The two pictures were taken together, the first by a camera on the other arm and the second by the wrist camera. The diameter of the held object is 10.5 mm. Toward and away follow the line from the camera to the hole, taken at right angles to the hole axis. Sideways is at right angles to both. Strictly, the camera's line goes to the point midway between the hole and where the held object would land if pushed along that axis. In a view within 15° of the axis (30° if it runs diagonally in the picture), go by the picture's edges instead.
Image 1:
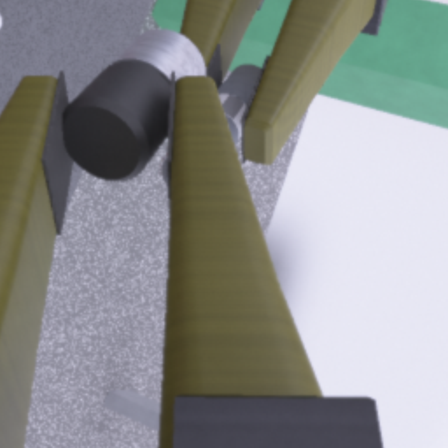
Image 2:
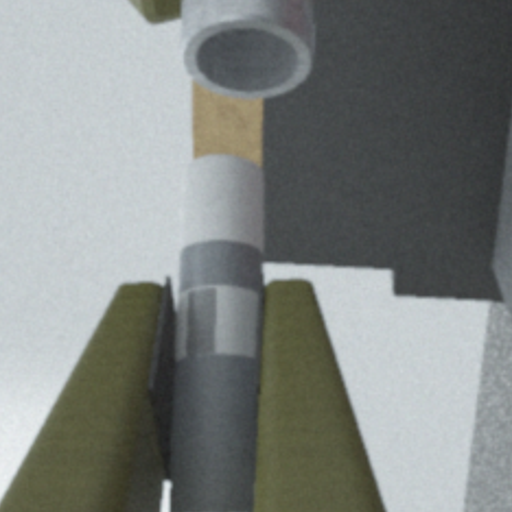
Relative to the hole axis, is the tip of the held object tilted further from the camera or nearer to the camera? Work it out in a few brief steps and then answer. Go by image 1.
Tip at (184, 175)
30 mm back along its center line: (232, 108)
If it were straight, that would be at (233, 100)
The difference has a component of 6.7 px further from the camera
At about 3.78 px/mm, that's 6.7 / 3.78 = 1.8 mm
Its rear end leans asin(1.8 / 30) = 3° that way, so its tip points nearer to the camera
Answer: Nearer
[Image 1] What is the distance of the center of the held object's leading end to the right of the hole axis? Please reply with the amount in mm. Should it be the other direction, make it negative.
14.1
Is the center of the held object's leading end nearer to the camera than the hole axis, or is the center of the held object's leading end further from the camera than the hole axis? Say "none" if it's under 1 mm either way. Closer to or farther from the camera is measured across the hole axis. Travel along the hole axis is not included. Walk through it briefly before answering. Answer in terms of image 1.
Image 1: tip at (184, 175), hole at (167, 66)
Image 2: tip at (223, 171), hole at (247, 61)
Let g be the gap along the axis, d the offset away from image 1's camera, and s the offset to the right in image 1
s ≈ 14.1 mm
In image 1 it looks -13.1 mm out along the axis: 0.57 g - 0.82 d + 0.08 s = -13.1
In image 2 it looks 14.1 mm out along the axis: 0.79 g + 0.52 d + 0.32 s = 14.1
Solving: g = 0.5 mm, d = 17.7 mm
Answer: Further
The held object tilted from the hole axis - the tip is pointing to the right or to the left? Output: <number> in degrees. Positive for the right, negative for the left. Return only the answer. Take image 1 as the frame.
-2
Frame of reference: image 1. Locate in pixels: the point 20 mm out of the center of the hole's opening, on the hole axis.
(205, 22)
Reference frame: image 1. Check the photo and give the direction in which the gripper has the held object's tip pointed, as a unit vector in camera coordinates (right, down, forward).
[-0.35, 0.41, -0.84]
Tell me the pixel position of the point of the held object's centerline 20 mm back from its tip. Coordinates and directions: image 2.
(219, 317)
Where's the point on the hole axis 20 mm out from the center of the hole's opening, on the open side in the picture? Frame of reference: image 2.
(244, 223)
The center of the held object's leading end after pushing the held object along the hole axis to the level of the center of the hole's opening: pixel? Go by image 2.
(223, 168)
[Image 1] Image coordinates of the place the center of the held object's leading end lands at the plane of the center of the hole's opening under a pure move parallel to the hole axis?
(183, 176)
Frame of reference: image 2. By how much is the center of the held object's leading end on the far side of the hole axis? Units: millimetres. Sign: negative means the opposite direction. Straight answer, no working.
22.5
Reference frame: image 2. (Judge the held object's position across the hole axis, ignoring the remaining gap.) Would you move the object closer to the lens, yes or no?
Yes
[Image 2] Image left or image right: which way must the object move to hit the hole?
Image right
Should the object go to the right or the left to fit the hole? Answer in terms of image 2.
It should go to the right.
